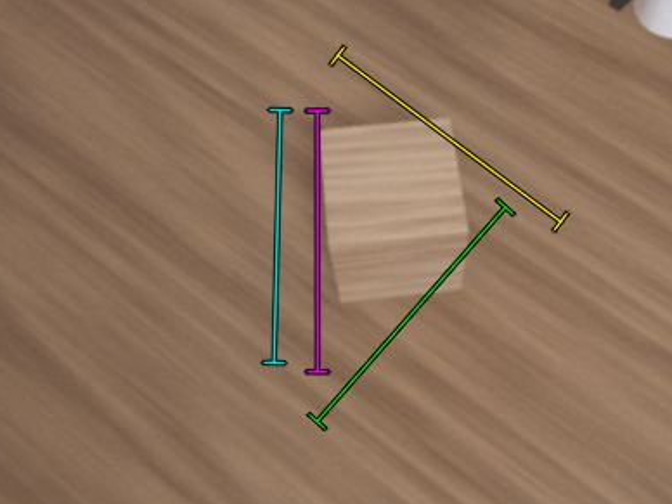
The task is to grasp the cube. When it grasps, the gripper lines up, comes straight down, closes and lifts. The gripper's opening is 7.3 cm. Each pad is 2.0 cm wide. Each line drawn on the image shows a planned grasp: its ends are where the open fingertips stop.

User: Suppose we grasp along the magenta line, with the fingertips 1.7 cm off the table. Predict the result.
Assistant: It's held firmly, and lifts cleanly.
